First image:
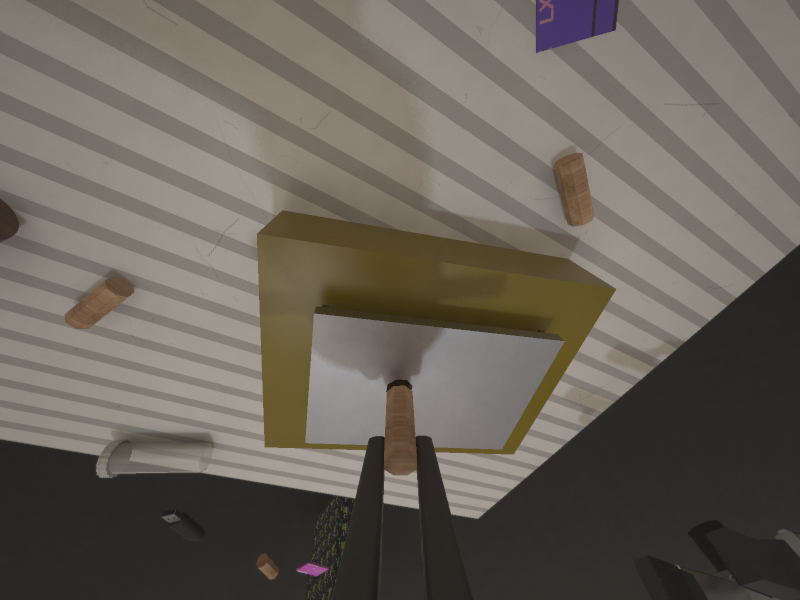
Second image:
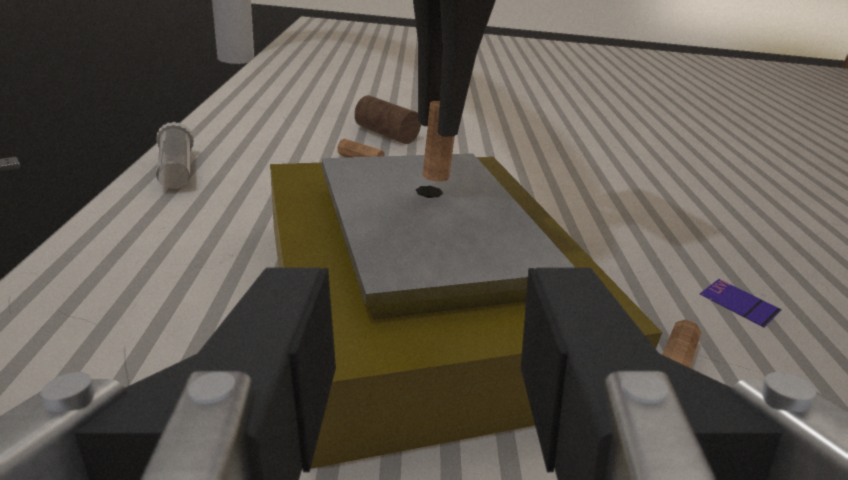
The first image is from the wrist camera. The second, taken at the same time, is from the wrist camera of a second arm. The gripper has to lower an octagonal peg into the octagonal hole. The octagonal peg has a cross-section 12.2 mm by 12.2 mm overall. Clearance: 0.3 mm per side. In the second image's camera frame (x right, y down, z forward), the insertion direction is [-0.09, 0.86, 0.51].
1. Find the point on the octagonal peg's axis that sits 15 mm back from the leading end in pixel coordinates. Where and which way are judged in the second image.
[439, 146]
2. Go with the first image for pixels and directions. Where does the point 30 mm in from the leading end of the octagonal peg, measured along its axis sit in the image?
[400, 452]
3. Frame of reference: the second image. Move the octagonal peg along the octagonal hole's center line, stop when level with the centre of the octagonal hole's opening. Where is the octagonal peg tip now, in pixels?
[434, 190]
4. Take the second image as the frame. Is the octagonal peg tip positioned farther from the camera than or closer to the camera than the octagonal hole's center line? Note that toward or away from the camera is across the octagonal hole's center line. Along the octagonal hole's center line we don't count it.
Farther
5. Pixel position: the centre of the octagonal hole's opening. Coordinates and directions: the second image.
[429, 191]
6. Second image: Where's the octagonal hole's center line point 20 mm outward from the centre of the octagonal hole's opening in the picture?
[433, 153]
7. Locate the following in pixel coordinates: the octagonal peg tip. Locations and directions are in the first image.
[399, 395]
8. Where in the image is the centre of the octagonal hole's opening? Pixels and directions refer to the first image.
[399, 388]
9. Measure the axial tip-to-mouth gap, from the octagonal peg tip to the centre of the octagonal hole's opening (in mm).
7.1 mm
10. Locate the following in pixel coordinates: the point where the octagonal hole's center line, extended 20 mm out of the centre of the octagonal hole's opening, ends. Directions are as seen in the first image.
[403, 422]
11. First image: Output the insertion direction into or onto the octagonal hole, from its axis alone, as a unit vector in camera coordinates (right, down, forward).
[-0.10, -0.49, 0.86]
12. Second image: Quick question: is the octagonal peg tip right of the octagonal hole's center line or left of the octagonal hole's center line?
Right
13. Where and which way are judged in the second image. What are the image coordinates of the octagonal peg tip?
[435, 177]
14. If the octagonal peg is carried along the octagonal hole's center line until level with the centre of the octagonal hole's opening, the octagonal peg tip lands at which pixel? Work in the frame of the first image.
[398, 384]
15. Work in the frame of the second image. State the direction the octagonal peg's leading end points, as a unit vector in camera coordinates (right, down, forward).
[-0.11, 0.90, 0.41]
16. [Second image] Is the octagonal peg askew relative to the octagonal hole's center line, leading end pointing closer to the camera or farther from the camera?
Closer
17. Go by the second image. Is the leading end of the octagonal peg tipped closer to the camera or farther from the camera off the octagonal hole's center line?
Closer
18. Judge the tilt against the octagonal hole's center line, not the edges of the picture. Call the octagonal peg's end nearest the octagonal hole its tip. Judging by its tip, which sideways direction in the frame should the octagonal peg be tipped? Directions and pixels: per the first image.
Left
